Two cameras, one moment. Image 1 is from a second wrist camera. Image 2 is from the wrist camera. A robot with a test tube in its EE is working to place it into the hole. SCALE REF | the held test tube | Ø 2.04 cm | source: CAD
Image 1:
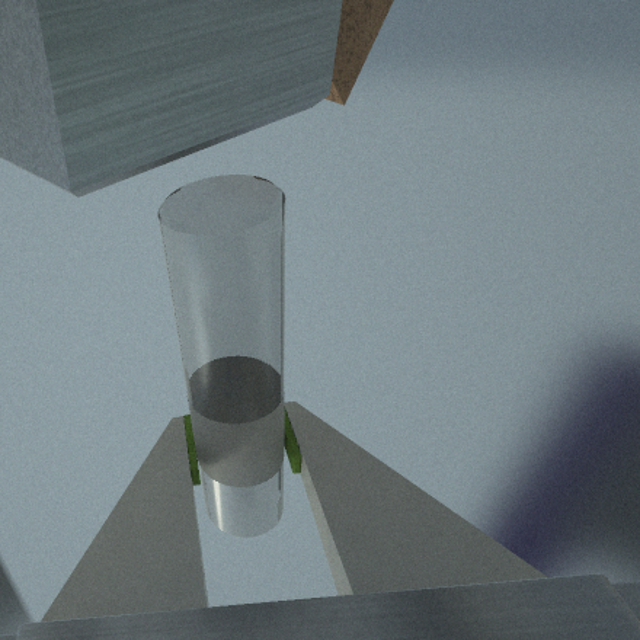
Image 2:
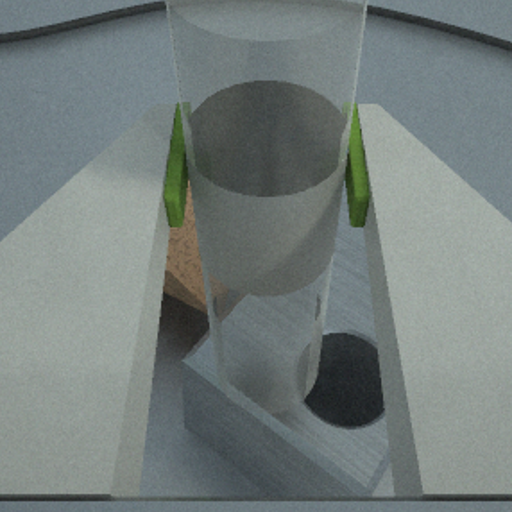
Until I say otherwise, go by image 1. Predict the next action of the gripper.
Swing the test tube's tail end 5° left, pivoting on its tip. Move the test tube 17.9 mm left and 2.3 mm away from the camera. Then push it straight in.
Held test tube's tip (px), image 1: (219, 198)
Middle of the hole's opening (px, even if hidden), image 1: (101, 138)
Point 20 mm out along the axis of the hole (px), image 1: (116, 252)
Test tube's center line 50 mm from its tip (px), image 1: (236, 409)
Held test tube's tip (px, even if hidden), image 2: (266, 364)
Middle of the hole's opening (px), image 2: (344, 375)
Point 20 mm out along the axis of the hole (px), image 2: (362, 331)
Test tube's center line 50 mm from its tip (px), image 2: (266, 207)
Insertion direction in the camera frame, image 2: [-0.08, 0.69, 0.72]
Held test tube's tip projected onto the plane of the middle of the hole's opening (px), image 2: (262, 386)
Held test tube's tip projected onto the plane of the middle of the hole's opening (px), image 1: (219, 131)
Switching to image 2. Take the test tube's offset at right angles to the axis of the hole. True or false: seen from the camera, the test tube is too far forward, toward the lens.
True
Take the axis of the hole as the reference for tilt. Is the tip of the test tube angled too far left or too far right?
Too far right
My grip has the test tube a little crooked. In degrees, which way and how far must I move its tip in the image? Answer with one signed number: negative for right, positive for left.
5°
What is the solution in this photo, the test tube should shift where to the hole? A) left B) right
B
